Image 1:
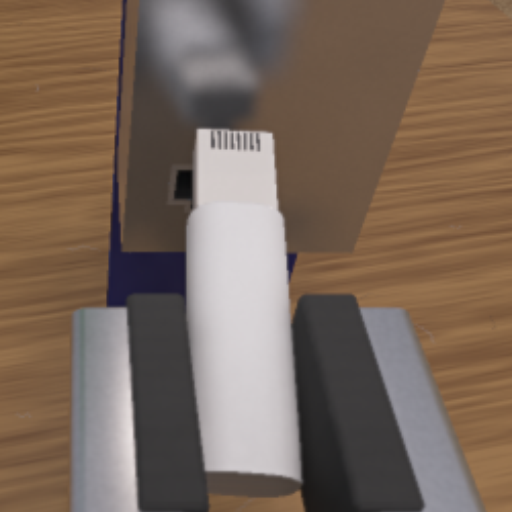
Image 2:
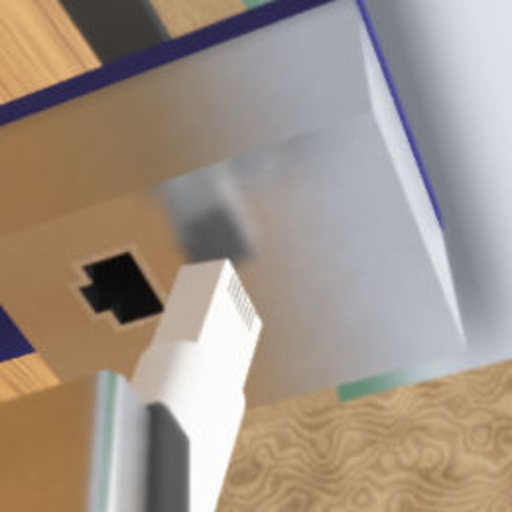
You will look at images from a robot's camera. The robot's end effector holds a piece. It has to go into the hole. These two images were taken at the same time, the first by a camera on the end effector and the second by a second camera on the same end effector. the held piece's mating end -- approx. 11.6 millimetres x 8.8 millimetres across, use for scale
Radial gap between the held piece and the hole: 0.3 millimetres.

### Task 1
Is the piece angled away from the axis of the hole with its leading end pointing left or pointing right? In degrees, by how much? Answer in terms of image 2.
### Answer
Right, 14°

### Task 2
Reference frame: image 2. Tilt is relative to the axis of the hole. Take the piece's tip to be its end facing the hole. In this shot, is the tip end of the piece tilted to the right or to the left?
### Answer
It's tilted to the right.

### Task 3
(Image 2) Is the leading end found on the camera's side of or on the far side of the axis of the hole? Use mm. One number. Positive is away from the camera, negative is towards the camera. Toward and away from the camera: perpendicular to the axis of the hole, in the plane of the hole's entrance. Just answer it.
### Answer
-4.7

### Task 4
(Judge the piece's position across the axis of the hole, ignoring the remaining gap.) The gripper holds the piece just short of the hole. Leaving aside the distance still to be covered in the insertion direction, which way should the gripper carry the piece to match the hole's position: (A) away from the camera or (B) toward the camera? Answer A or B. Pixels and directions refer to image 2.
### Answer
A

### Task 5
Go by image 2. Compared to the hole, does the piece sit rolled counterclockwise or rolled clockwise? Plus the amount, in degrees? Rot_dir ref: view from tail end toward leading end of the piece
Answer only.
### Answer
Counterclockwise, 1°

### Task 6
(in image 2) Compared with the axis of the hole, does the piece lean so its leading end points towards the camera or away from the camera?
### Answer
Towards

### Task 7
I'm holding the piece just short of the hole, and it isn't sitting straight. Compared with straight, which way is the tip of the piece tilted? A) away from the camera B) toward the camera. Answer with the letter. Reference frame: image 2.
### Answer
B
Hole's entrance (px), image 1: (209, 185)
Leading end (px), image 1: (231, 143)
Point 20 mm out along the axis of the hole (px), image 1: (224, 268)
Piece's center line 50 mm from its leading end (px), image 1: (241, 454)
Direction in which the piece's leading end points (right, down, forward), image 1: [0.08, -0.84, 0.54]
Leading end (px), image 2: (221, 294)
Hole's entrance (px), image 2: (124, 289)
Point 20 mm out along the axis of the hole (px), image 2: (116, 401)
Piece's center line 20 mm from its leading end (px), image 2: (182, 411)
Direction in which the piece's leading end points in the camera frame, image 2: [0.27, -0.70, 0.66]
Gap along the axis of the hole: 5.3 mm
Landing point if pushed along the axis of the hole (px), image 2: (221, 266)
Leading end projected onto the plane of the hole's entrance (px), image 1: (227, 123)

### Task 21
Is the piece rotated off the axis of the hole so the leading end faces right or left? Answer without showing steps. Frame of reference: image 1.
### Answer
Right

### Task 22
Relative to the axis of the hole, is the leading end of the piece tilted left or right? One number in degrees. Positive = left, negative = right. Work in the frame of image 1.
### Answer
-8

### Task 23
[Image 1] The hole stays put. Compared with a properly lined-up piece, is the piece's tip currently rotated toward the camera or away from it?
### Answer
The tip is rotated 12° toward the camera.

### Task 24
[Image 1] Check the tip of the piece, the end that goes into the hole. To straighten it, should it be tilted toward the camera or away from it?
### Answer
Away from it
